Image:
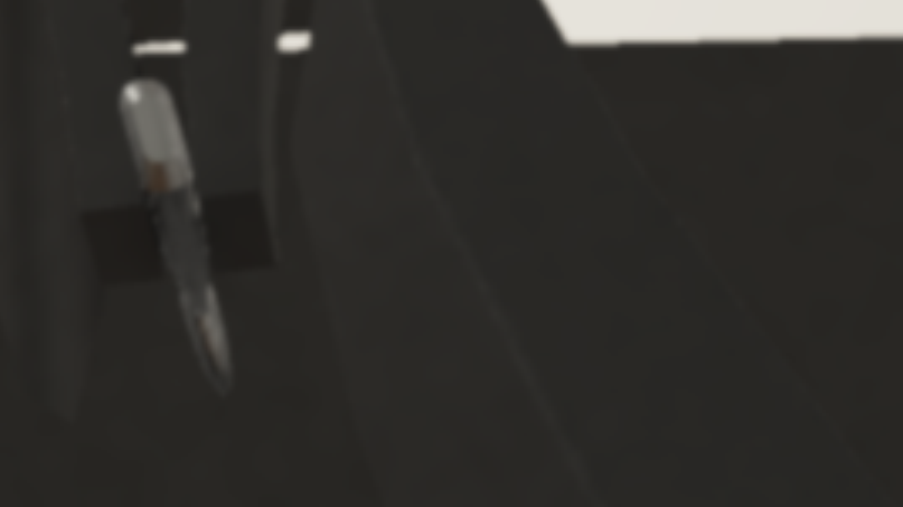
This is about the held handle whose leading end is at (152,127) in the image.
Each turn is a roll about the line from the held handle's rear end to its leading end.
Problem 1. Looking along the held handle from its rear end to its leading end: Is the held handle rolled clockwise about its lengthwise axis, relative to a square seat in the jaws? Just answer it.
Yes

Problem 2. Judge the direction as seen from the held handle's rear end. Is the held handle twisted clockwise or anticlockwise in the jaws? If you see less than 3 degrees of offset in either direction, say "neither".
Clockwise

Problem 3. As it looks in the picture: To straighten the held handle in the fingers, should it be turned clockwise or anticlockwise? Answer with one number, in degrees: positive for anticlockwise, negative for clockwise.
-9
